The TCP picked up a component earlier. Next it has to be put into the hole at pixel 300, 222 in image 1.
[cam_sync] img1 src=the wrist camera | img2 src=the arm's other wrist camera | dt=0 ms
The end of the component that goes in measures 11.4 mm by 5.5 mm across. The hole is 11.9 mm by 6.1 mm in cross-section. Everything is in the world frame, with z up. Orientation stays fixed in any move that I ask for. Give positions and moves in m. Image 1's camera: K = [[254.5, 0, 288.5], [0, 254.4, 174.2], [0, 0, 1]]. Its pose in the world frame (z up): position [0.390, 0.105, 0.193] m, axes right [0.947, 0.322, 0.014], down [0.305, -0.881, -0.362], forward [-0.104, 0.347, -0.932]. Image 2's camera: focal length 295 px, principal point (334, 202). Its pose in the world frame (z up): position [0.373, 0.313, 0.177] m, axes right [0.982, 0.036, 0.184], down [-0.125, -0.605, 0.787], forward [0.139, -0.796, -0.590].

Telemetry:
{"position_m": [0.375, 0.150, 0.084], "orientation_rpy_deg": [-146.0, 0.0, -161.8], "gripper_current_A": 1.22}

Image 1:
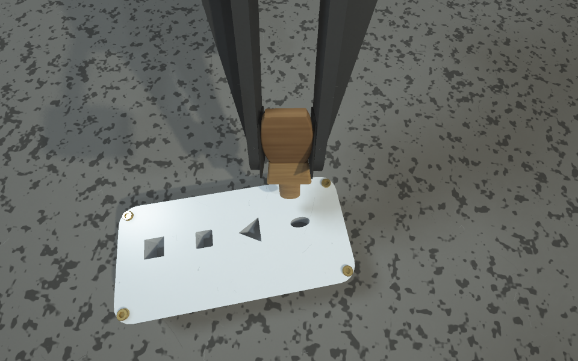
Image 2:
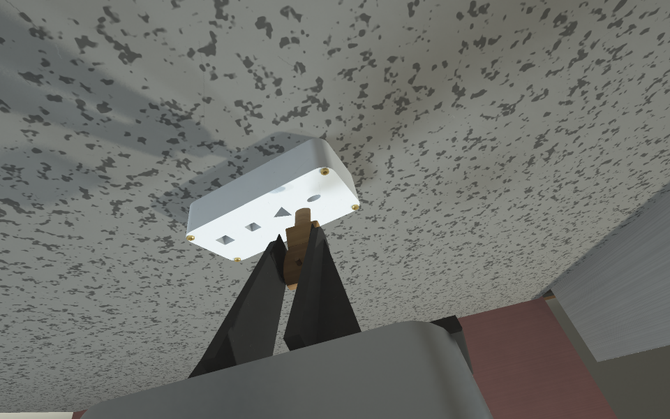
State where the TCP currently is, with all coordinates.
[0.375, 0.150, 0.084]
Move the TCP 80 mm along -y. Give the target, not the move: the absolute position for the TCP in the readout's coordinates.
[0.375, 0.070, 0.084]
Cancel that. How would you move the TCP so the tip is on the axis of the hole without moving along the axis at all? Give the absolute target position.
[0.385, 0.141, 0.084]
